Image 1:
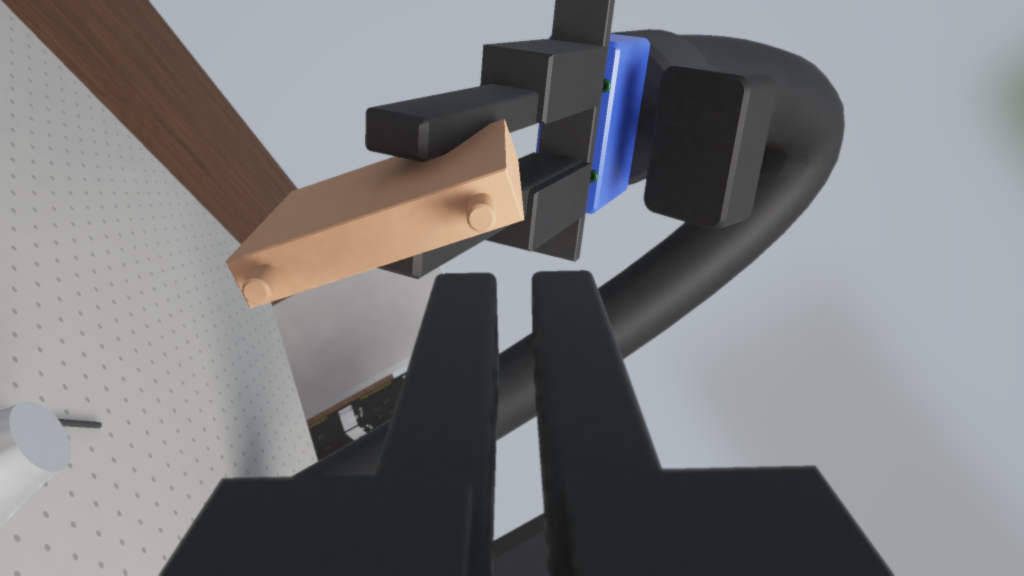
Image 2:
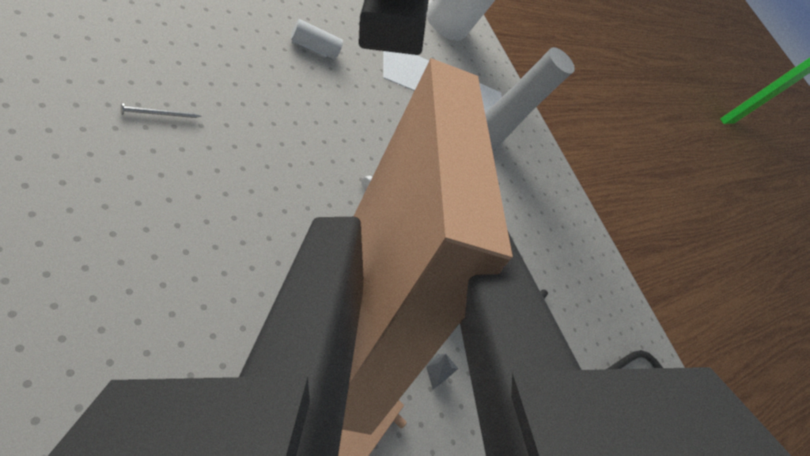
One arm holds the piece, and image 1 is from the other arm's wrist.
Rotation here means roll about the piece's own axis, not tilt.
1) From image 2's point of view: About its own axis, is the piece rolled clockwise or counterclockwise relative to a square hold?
clockwise

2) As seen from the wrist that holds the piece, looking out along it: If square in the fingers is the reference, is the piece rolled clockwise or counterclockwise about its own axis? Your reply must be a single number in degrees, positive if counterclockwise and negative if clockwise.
-24

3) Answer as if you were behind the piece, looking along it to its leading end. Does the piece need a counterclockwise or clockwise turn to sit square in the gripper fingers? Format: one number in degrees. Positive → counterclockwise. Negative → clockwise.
+24

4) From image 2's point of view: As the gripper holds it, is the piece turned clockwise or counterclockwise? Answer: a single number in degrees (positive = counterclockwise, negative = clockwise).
-24

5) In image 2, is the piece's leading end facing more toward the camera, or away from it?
away
